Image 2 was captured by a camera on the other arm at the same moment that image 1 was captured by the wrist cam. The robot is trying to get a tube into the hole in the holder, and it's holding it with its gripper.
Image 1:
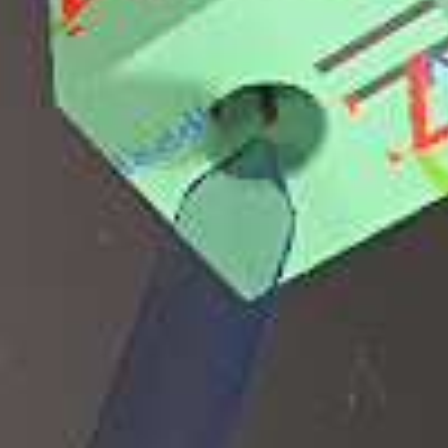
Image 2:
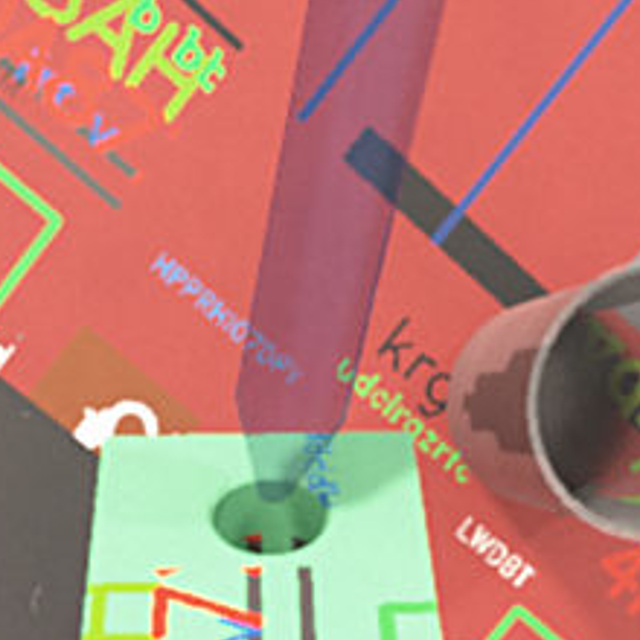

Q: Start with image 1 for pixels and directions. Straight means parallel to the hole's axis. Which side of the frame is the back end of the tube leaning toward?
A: Left
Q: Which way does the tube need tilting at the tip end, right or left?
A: Left
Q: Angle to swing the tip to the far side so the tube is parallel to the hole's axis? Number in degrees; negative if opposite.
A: -4
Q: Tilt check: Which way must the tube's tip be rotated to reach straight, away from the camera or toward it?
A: The tip must be rotated 4° toward the camera.
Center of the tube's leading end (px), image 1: (262, 149)
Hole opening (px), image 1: (262, 136)
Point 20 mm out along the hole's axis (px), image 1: (288, 326)
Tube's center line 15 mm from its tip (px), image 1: (215, 282)
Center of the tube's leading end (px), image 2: (271, 497)
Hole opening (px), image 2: (269, 512)
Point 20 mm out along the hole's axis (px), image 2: (267, 295)
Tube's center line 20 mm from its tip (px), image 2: (323, 250)
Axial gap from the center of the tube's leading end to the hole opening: 1.6 mm
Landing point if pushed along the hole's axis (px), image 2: (271, 512)
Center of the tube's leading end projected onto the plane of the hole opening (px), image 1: (260, 135)
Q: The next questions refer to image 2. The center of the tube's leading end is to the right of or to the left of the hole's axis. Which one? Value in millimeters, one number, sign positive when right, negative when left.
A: 0.2
